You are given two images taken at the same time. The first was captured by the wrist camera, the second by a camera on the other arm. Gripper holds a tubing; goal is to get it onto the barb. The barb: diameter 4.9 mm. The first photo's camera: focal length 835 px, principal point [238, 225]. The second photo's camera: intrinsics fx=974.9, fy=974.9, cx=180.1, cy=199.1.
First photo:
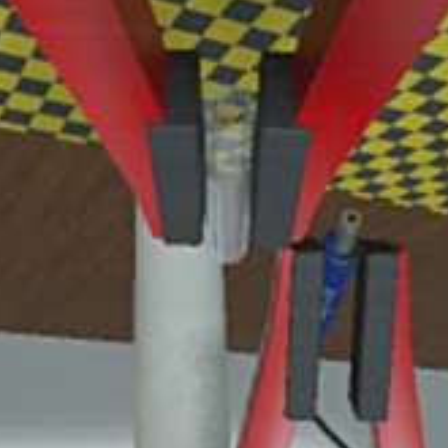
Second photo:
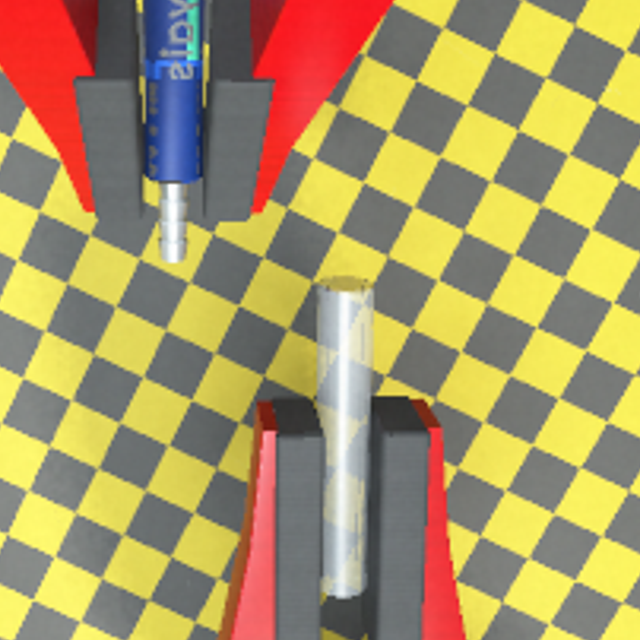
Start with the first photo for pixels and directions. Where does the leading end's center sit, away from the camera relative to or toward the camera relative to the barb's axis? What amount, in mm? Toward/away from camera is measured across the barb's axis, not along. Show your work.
The first photo: leading end at [226, 245], barb at [351, 217]
The second photo: leading end at [345, 283], barb at [173, 258]
Let g be the gap along the axis, d the offset away from the first photo's camera, and s the offset to the right in the first photo
s ≈ -23.6 mm
In the first photo it looks -13.5 mm out along the axis: 0.49 g + 0.87 d + 0.12 s = -13.5
In the second photo it looks 3.5 mm out along the axis: 0.95 g - 0.29 d + 0.06 s = 3.5
Solving: g = 1.2 mm, d = -13.0 mm
Answer: toward, 13.0 mm
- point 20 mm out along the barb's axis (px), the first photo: [368, 168]
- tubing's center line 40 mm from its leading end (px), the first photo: [228, 143]
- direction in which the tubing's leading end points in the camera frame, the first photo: [-0.02, 0.43, 0.90]
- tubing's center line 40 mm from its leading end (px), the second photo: [341, 525]
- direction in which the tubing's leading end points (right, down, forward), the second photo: [-0.02, -0.98, -0.21]
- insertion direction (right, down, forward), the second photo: [0.01, -0.97, -0.24]
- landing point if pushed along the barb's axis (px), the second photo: [346, 274]
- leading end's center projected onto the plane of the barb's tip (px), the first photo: [226, 248]
